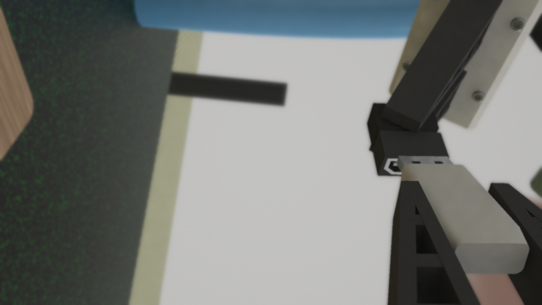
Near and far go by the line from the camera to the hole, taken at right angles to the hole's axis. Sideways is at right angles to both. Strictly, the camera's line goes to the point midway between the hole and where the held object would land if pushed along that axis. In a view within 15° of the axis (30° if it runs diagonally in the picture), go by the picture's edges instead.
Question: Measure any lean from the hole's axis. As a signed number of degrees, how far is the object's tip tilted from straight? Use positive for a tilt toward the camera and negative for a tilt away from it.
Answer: -23.0°

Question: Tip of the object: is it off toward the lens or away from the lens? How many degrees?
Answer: Away from the lens, 23.0°

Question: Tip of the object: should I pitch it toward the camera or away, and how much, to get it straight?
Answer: Toward, 23.0°

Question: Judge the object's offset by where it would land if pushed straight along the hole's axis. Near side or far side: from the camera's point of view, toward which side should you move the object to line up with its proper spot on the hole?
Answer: Far side

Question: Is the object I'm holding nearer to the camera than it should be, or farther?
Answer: It's nearer than it should be.

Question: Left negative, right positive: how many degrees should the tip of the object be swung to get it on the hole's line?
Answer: 9.6°

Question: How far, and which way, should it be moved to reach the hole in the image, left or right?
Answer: 2.6 mm left

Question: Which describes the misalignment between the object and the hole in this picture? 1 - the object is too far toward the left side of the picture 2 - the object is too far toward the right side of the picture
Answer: 2
